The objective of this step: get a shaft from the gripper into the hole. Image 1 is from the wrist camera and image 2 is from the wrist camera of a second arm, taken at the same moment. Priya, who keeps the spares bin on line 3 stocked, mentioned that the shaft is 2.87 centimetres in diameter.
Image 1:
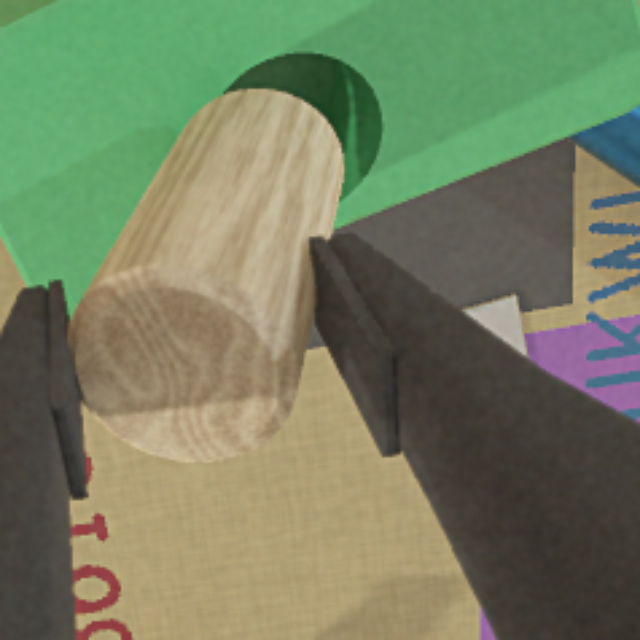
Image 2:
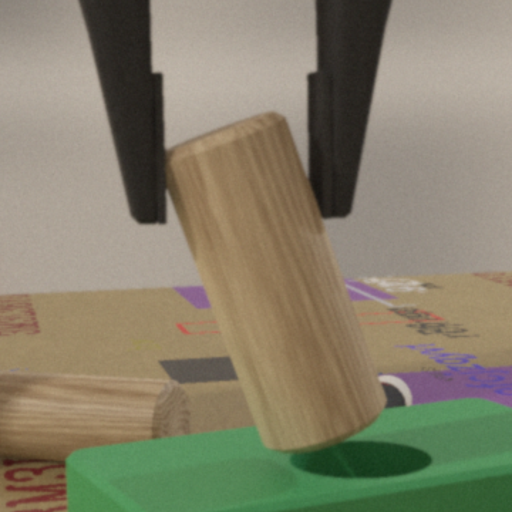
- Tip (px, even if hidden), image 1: (258, 163)
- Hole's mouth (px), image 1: (292, 139)
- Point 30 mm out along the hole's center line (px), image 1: (336, 201)
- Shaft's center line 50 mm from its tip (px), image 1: (203, 300)
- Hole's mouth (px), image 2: (360, 458)
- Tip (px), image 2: (327, 428)
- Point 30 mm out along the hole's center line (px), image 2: (359, 325)
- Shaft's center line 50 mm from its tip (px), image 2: (249, 215)
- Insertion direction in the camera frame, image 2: [0.02, 0.99, 0.13]
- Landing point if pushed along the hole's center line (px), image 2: (327, 461)
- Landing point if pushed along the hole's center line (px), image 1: (250, 149)

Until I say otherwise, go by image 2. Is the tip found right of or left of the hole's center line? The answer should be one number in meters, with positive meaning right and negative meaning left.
-0.0072

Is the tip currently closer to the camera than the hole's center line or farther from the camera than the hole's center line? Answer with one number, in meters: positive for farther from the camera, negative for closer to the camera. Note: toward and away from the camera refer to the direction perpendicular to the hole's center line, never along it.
-0.0025

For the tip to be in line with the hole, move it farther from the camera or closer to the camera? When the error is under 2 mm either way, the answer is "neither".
Farther

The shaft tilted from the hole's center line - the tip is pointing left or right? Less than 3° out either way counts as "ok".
Right

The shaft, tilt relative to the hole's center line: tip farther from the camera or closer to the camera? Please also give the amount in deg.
Farther, 5°

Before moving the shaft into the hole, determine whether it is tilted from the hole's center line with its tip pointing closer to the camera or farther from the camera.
Farther
